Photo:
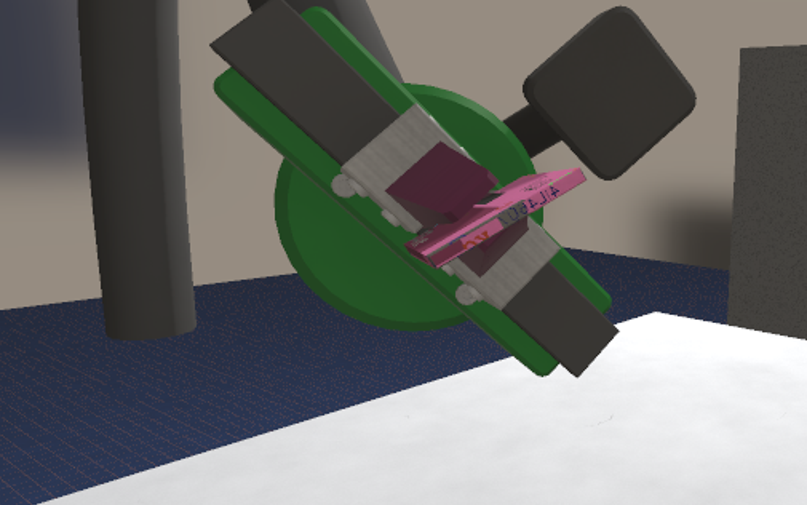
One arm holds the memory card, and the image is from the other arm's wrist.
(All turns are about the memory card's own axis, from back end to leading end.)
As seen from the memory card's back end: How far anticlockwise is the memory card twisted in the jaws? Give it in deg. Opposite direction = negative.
14
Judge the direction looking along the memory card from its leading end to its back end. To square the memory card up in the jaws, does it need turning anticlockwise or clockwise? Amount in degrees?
Anticlockwise, 14°
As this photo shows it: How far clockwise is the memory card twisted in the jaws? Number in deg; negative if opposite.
14
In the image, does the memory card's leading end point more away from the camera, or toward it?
Toward
